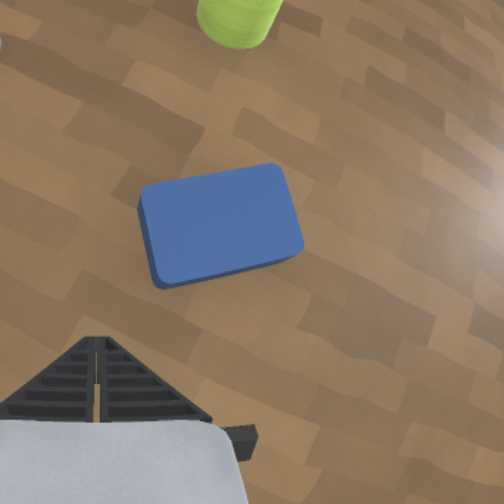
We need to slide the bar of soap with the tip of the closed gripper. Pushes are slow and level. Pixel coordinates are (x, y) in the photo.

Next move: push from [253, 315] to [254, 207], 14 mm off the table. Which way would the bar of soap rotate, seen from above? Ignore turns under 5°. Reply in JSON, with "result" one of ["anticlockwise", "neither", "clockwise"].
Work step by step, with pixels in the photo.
In the photo, it goes mostly up.
The center of mass is at [219, 226].
The push's line passes right of the center of mass.
Pushing up, right of the center of mass, turns it counterclockwise.
Answer: {"result": "anticlockwise"}
